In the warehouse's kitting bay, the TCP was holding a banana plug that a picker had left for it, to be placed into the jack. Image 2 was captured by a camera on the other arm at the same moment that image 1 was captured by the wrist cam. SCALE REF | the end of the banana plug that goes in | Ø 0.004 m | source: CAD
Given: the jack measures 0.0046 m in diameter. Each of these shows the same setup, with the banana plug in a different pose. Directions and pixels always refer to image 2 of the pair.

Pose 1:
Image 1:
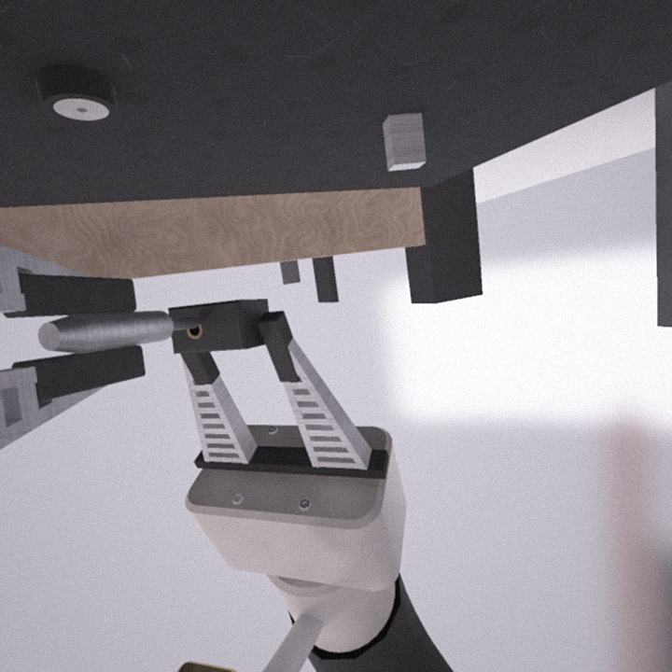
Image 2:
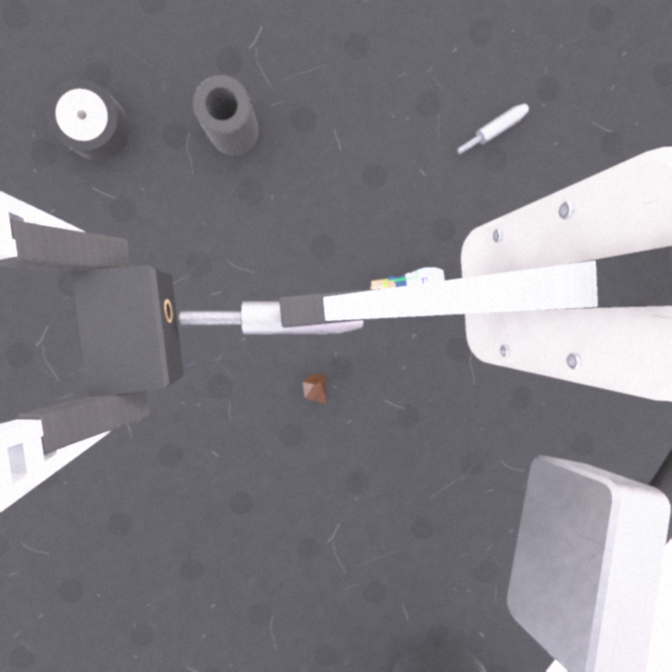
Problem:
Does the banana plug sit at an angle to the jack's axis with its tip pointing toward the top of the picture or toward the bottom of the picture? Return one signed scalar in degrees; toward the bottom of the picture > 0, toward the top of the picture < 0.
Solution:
-5.1
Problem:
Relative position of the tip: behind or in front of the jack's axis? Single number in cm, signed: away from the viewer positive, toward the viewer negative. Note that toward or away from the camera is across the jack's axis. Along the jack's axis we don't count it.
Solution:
0.3
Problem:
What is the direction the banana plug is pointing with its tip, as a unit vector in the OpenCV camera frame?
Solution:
[-0.99, 0.01, -0.15]

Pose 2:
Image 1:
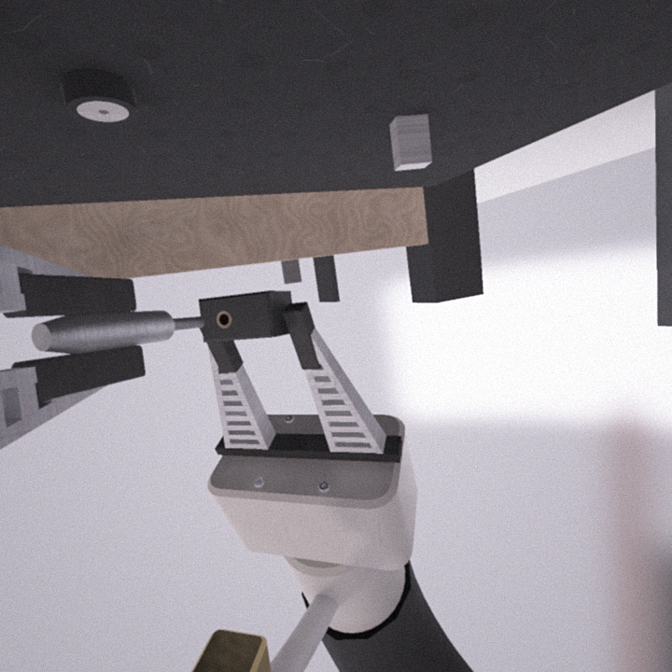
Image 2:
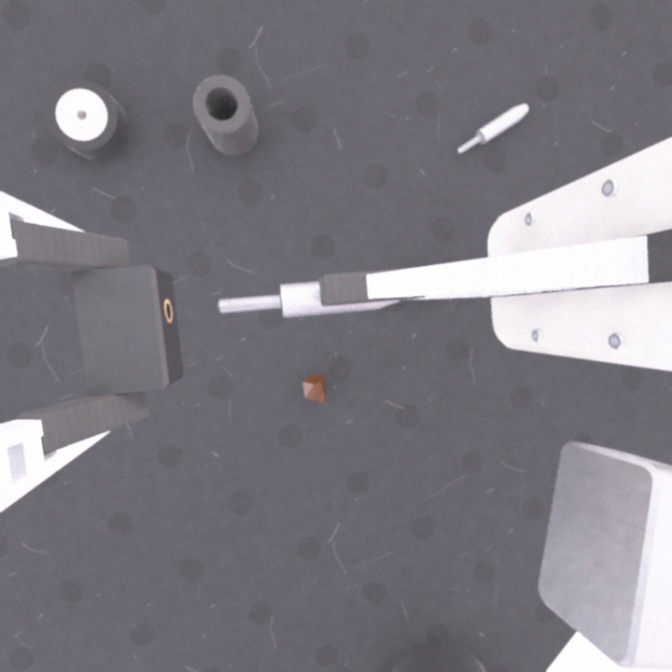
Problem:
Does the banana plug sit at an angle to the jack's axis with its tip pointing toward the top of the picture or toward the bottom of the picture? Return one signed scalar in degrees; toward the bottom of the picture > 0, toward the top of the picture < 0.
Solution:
0.0
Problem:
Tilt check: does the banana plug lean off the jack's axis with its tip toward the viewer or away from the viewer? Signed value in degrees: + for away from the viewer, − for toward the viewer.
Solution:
0.0
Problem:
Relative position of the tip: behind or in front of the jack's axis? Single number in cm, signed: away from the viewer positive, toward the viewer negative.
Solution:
0.0
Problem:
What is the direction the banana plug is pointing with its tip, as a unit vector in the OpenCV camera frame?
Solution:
[-0.98, 0.10, -0.14]

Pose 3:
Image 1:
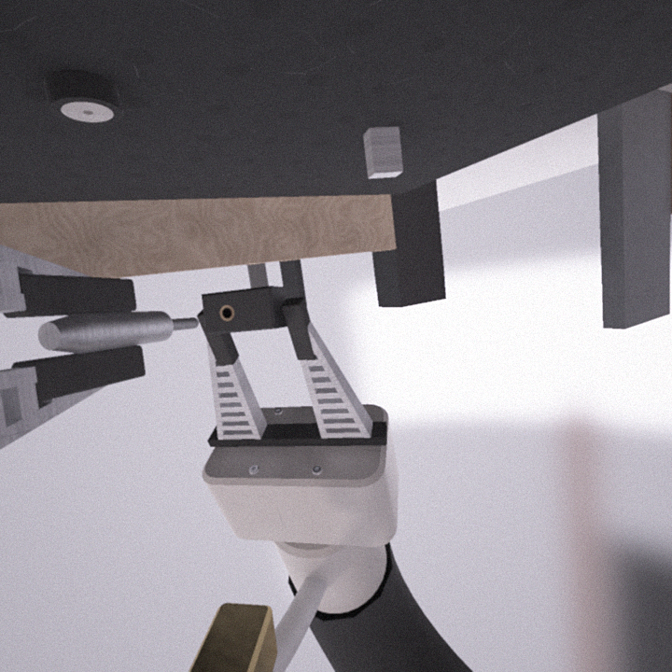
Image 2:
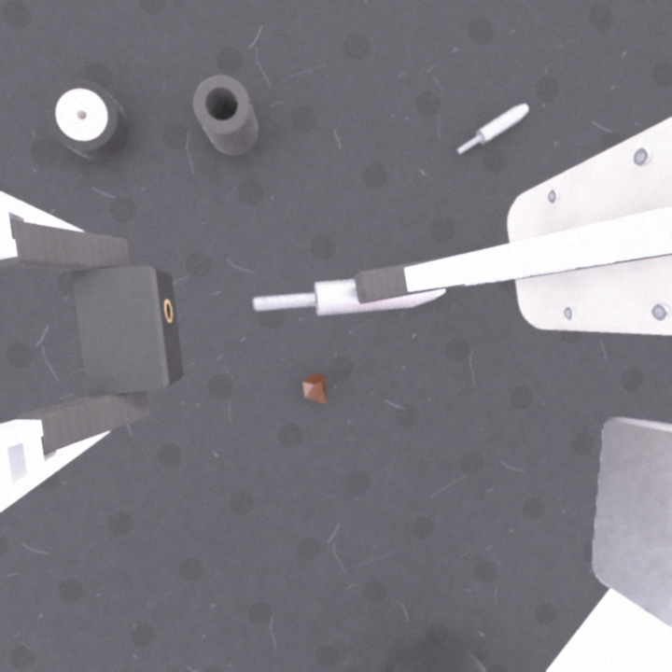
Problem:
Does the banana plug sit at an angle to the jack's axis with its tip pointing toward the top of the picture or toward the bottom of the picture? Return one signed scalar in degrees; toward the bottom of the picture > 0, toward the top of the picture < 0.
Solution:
0.0
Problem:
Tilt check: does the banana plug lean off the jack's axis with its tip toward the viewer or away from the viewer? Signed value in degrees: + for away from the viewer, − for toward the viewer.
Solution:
0.0
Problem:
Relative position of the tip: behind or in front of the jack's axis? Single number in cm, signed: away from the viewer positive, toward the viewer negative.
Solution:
-0.3
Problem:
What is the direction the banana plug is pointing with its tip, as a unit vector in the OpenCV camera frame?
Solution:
[-0.98, 0.10, -0.14]
